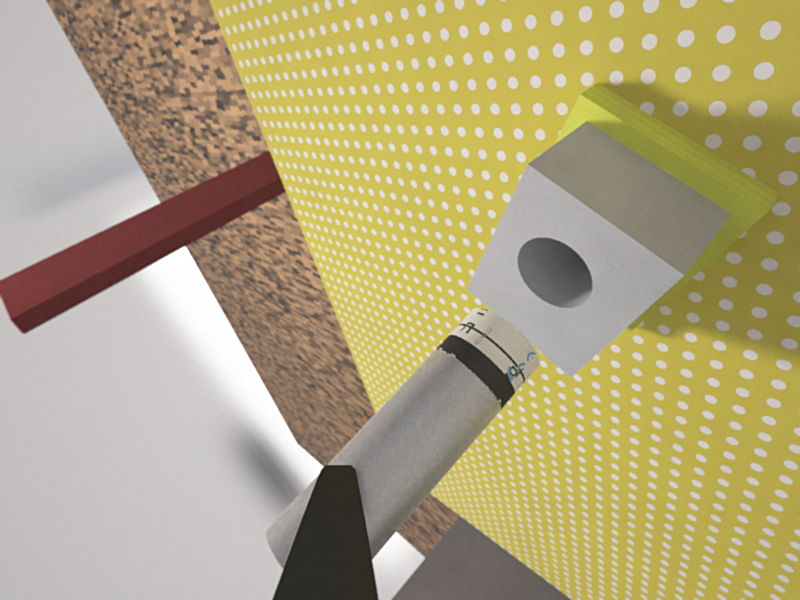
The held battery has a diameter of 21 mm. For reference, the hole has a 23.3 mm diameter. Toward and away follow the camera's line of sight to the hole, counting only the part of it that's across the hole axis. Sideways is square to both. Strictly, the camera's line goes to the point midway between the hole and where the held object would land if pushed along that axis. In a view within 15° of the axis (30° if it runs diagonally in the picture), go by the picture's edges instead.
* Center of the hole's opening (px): (553, 273)
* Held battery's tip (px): (505, 336)
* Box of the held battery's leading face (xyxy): [472, 306, 540, 366]
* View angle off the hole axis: 46 degrees
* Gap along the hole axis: 27.7 mm
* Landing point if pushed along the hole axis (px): (563, 278)
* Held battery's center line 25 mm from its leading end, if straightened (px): (440, 401)
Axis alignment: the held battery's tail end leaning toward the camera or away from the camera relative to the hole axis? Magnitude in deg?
Away, 17 degrees
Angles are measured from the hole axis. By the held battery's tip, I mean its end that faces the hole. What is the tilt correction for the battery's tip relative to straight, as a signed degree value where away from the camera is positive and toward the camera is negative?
+17°
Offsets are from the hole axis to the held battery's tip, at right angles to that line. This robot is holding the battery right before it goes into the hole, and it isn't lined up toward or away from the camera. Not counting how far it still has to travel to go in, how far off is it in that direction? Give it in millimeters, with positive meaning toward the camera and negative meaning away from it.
+1.3 mm
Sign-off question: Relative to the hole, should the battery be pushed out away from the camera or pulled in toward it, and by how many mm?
Out away from the camera, 1.3 mm
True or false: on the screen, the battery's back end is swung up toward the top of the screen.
False
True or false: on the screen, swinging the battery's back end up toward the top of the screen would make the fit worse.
False
